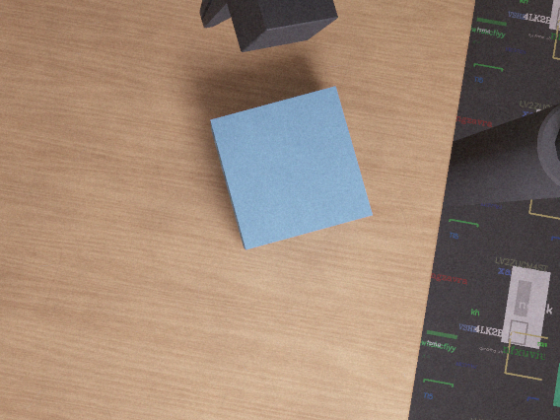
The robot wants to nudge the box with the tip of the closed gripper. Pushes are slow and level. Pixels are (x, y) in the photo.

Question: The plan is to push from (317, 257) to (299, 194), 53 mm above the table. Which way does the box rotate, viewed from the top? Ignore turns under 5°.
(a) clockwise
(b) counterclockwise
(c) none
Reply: c
